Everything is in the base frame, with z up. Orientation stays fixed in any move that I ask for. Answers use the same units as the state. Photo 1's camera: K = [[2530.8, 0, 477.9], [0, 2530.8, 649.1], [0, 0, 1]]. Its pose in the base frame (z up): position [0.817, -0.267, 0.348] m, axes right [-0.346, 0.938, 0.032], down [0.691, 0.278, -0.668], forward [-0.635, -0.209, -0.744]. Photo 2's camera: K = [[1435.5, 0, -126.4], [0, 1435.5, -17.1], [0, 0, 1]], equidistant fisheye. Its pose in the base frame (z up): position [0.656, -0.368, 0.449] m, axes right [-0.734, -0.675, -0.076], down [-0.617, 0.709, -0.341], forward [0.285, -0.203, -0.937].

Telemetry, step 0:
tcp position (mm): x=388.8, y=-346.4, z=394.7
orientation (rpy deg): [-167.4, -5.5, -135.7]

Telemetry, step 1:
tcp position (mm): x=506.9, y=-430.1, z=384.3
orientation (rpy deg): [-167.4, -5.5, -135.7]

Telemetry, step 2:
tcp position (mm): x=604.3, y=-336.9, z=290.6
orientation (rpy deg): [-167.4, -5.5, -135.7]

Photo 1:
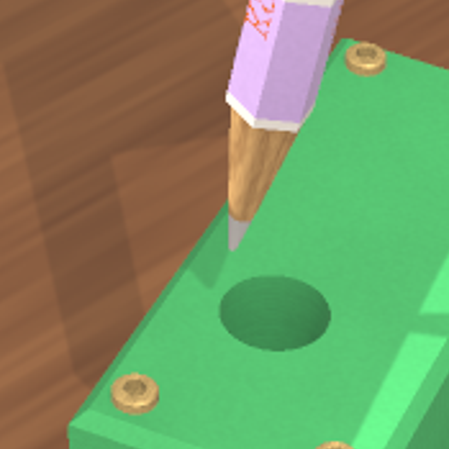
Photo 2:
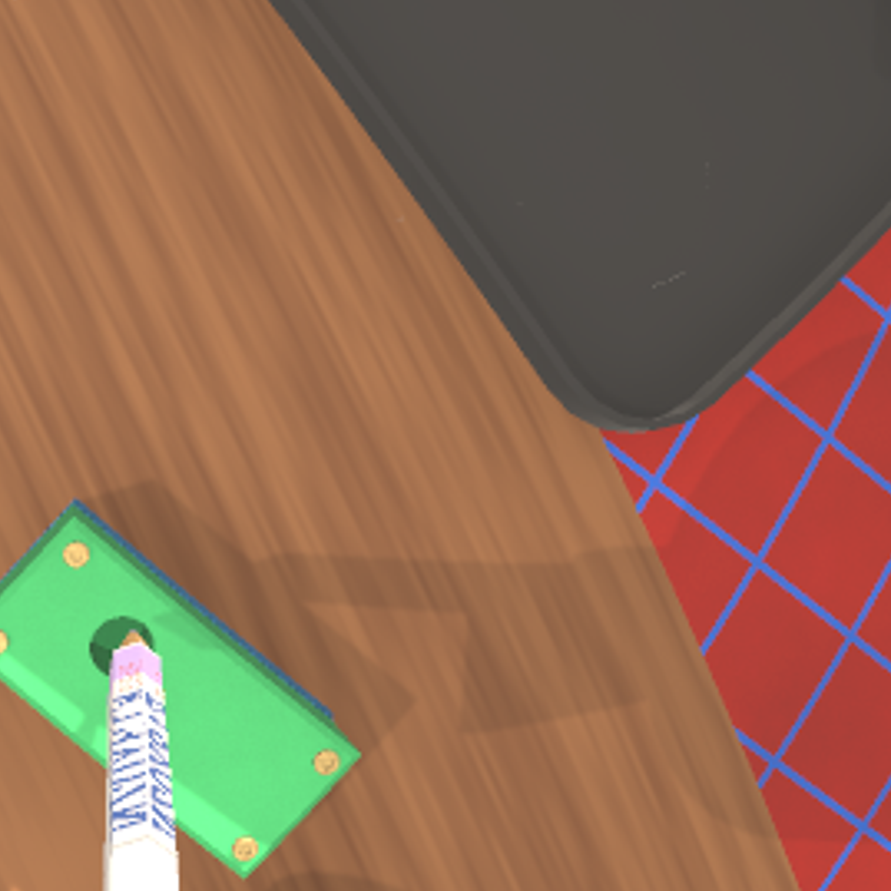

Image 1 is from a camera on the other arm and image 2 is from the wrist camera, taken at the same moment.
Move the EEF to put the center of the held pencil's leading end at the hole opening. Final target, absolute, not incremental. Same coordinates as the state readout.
x=602.3, y=-332.8, z=280.8
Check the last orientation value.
[-167.4, -5.5, -135.7]
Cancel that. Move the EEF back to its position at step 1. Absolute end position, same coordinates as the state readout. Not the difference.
x=506.9, y=-430.1, z=384.3
